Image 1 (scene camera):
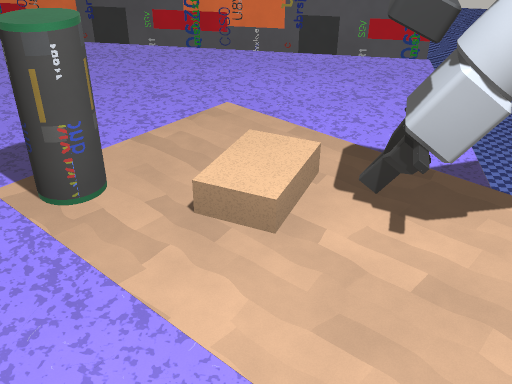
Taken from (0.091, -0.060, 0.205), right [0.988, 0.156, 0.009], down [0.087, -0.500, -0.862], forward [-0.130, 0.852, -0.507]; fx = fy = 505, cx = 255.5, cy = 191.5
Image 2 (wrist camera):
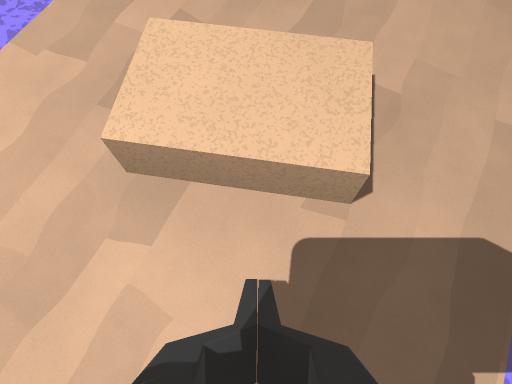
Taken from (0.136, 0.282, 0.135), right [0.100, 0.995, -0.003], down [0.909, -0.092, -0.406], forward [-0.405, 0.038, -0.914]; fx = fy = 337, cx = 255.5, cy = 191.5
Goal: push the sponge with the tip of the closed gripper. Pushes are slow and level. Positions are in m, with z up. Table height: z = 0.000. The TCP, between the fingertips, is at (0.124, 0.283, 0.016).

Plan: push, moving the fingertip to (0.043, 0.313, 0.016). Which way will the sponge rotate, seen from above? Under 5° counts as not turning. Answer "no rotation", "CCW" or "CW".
CCW
